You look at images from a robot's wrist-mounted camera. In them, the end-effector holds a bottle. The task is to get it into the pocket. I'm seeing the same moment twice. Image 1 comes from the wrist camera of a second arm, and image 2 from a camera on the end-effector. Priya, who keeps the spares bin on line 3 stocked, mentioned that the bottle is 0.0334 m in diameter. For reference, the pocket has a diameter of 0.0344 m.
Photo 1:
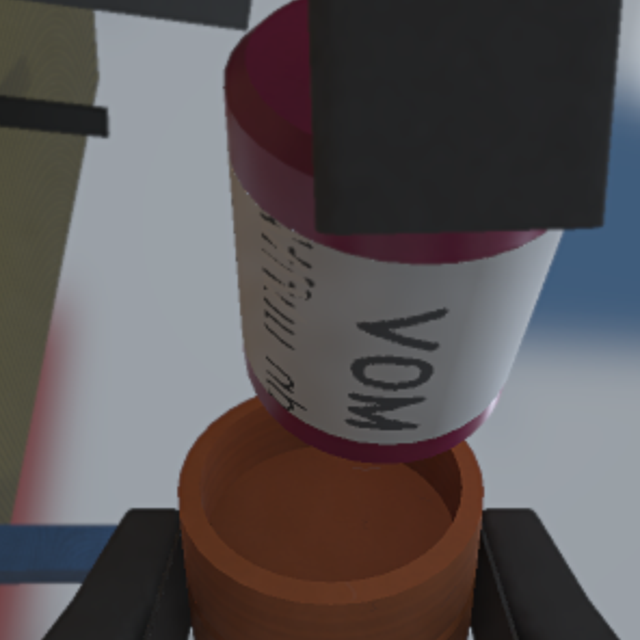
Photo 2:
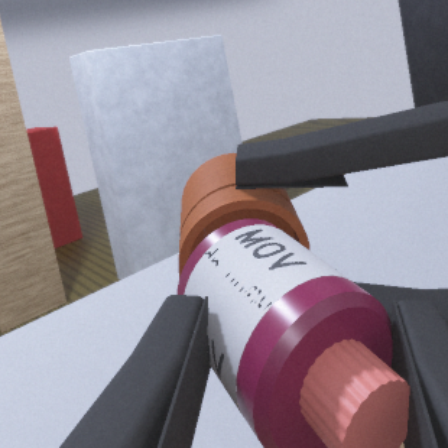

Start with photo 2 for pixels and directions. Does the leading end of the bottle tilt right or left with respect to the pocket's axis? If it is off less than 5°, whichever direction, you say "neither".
left

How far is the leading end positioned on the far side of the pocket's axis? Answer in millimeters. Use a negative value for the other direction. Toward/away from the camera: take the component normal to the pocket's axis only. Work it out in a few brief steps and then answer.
Photo 2: leading end at (235, 276), pocket at (246, 261)
Photo 1: leading end at (373, 350), pocket at (330, 471)
Let g be the gap along the axis, d the offset away from photo 2's camera, and s the offset to the right in photo 2
s ≈ -3.8 mm
In photo 2 it looks 3.1 mm out along the axis: 0.53 g + 0.85 d + 0.02 s = 3.1
In photo 1 it looks 14.7 mm out along the axis: 0.74 g - 0.09 d - 0.67 s = 14.7
Solving: g = 15.7 mm, d = -6.0 mm
Answer: -6.0

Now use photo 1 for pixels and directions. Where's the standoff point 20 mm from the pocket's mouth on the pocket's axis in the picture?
(330, 342)

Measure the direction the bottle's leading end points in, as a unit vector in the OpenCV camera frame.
[-0.04, 0.72, 0.69]

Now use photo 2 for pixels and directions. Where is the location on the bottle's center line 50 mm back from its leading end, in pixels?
(360, 406)

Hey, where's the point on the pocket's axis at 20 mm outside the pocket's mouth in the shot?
(254, 303)

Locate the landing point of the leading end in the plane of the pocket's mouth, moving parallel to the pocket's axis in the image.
(230, 246)

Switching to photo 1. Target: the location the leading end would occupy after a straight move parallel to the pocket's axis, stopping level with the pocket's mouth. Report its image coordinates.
(370, 447)
